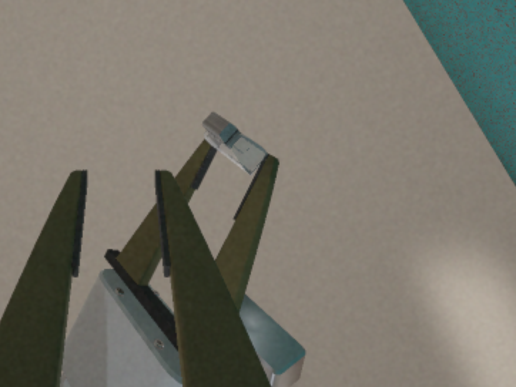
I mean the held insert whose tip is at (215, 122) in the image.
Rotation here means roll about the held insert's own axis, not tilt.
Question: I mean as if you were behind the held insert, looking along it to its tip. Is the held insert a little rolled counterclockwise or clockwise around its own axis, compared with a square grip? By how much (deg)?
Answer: 7° counterclockwise
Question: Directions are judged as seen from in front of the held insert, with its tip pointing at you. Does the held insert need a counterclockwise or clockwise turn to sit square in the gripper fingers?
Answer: counterclockwise
